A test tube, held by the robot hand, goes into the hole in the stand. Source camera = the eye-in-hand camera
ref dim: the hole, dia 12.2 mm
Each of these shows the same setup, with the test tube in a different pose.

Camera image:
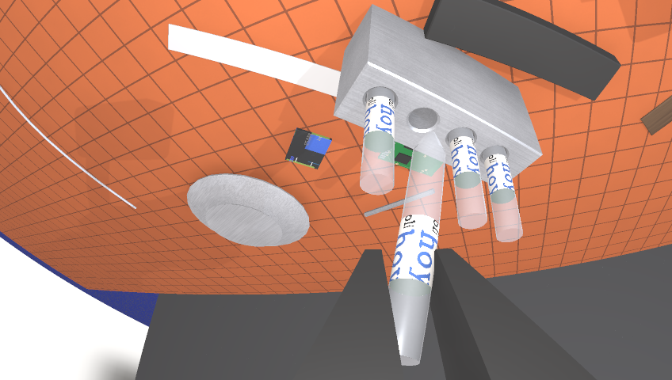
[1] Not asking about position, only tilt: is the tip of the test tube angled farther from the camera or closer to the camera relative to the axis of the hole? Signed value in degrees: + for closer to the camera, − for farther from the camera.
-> -2

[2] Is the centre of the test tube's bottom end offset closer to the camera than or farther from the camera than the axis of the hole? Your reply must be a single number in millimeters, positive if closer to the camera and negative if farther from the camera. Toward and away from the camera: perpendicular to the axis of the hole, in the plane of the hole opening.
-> 13

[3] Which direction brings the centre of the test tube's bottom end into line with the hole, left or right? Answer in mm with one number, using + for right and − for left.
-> -3
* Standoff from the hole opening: 22 mm

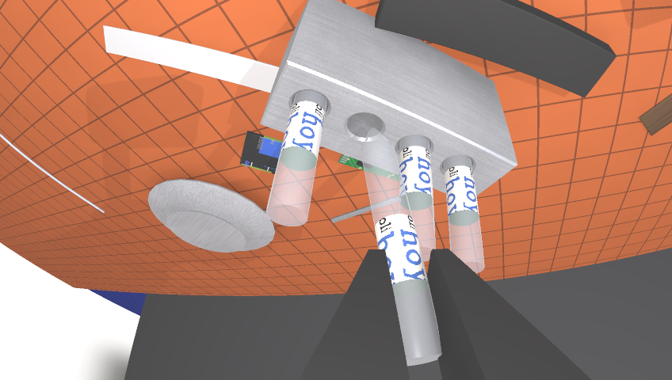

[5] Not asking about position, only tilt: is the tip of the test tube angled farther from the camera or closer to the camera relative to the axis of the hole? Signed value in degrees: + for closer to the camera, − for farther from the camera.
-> -2

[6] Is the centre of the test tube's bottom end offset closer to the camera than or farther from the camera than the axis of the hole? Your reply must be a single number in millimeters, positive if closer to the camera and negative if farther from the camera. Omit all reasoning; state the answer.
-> -1

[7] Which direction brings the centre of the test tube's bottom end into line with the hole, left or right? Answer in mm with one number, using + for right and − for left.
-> -3
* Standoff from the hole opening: 0 mm
